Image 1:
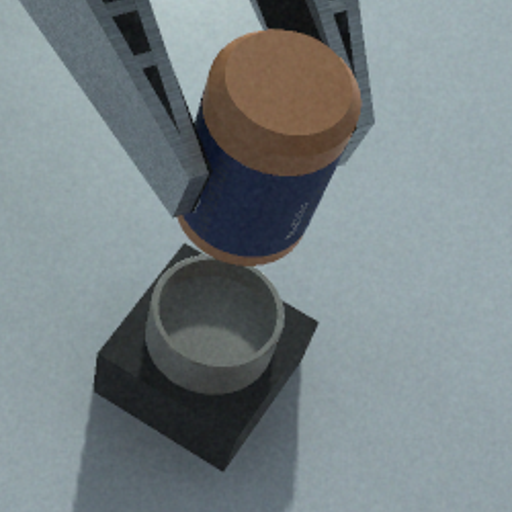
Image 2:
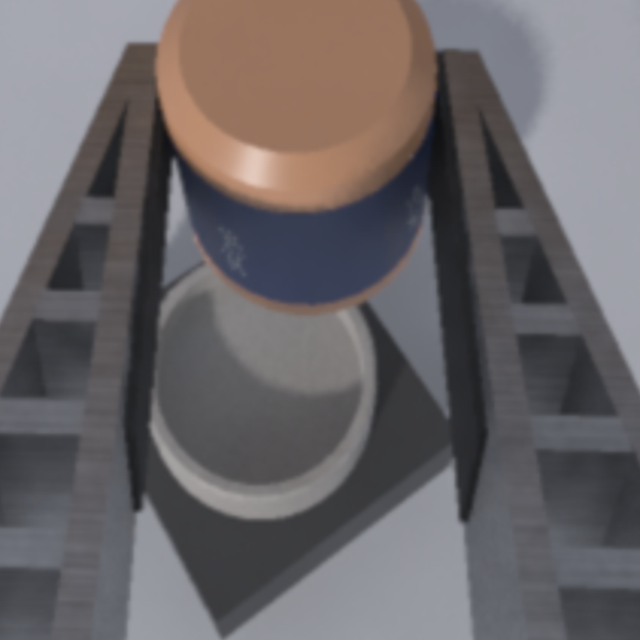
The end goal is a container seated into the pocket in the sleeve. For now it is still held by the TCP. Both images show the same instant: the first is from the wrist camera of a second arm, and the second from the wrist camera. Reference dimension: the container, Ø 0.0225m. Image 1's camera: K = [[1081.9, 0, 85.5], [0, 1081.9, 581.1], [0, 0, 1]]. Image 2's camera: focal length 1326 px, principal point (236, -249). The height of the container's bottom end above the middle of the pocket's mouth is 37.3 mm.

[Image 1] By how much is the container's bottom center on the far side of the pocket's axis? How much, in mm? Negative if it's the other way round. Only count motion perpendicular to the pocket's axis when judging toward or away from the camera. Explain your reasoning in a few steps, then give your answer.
Image 1: bottom at (238, 215), pocket at (217, 309)
Image 2: bottom at (306, 202), pocket at (258, 367)
Let g be the gap along the axis, d the offset away from image 1's camera, and s the offset to the right in image 1
s ≈ -1.2 mm
In image 1 it looks 15.6 mm out along the axis: 0.58 g + 0.82 d = 15.6
In image 2 it looks 13.9 mm out along the axis: 0.26 g - 0.69 d + 0.67 s = 13.9
Solving: g = 37.2 mm, d = -7.3 mm
Answer: -7.3
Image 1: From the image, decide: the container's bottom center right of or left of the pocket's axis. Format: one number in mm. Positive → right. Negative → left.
-1.2
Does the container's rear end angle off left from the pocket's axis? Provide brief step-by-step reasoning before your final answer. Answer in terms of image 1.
Bottom at (238, 215)
30 mm back along its center line: (288, 81)
If it were straight, that would be at (278, 76)
The difference has a component of 11.7 px right
At about 7.06 px/mm, that's 11.7 / 7.06 = 1.7 mm
Its rear end leans asin(1.7 / 30) = 3° that way, so its bottom points left
Answer: No
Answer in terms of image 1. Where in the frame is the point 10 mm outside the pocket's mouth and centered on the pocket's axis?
(226, 280)
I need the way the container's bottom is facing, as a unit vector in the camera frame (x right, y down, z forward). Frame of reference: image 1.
[-0.11, 0.31, 0.94]
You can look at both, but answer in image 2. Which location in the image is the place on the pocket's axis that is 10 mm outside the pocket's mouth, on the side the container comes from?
(256, 341)
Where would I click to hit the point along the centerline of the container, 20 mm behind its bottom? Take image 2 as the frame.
(298, 103)
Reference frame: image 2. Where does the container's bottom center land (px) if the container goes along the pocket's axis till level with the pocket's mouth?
(305, 323)
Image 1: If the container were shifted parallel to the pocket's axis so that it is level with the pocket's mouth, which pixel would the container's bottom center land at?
(203, 337)
